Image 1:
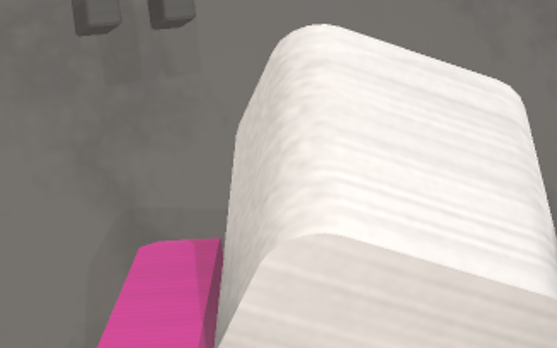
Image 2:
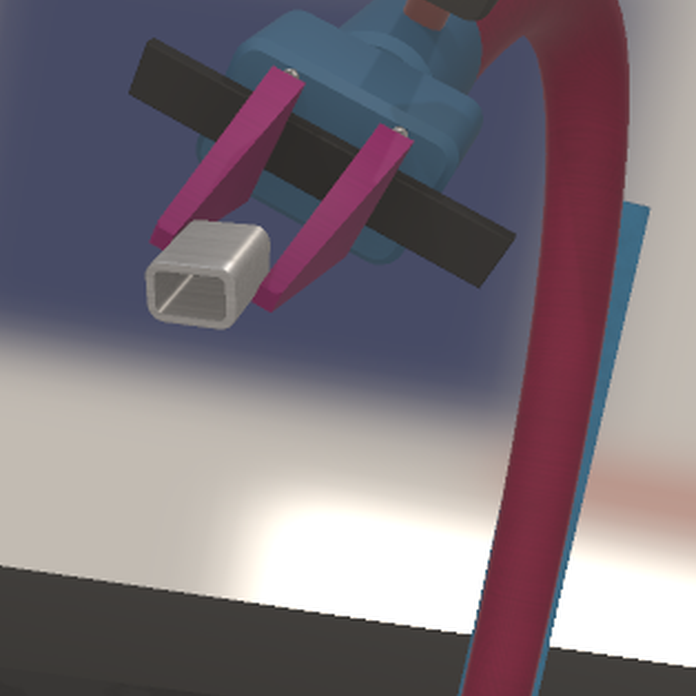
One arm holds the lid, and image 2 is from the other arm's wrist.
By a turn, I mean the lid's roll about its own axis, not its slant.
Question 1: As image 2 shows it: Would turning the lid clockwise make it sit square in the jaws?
Yes

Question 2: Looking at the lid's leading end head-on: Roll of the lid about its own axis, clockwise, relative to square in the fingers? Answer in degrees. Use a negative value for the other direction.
-25

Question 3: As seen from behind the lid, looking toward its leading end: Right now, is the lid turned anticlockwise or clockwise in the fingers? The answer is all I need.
Clockwise
